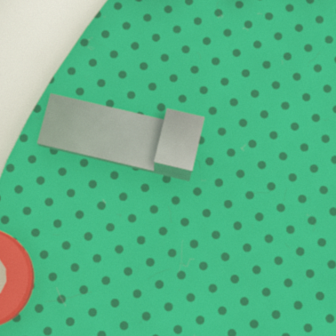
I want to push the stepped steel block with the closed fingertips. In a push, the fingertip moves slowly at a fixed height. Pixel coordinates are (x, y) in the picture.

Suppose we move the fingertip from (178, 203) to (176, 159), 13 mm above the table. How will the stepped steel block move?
It slides, and turns counterclockwise by about 25° (seen from above).

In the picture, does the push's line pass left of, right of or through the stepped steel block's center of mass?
Right of it

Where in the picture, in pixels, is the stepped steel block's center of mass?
(146, 140)
